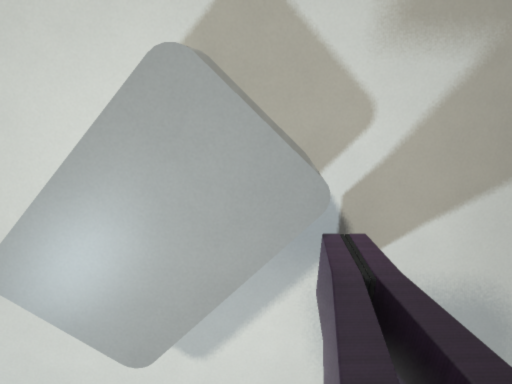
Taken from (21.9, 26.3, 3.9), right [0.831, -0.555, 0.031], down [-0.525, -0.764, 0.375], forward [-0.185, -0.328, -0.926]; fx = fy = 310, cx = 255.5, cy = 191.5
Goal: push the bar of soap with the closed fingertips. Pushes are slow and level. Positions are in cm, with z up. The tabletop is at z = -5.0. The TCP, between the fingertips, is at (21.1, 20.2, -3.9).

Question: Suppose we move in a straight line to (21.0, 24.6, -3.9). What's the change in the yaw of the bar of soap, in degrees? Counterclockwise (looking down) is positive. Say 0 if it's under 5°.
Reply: 32

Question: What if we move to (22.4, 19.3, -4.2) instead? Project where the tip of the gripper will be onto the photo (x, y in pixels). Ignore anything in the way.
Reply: (386, 257)

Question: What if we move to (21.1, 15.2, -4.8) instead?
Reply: (393, 339)

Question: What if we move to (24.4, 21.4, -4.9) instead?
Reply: (408, 162)
